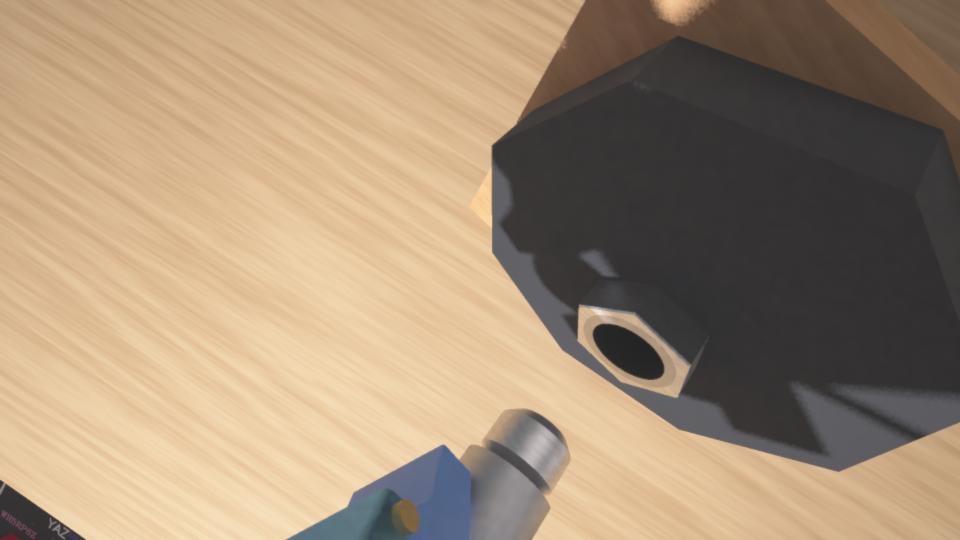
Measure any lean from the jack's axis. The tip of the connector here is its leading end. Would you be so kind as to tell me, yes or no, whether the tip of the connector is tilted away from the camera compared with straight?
Yes

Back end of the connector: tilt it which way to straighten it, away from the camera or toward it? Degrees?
Away from the camera, 2°

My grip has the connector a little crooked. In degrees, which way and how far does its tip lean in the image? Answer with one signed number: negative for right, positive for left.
3°

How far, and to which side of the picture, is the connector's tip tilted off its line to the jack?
3° to the left

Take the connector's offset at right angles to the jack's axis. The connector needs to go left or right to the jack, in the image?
Right

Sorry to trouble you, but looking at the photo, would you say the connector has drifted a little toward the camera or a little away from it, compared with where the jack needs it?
away

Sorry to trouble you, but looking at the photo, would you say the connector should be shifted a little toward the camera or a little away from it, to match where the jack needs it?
toward

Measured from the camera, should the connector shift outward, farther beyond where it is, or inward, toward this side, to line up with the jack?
Inward
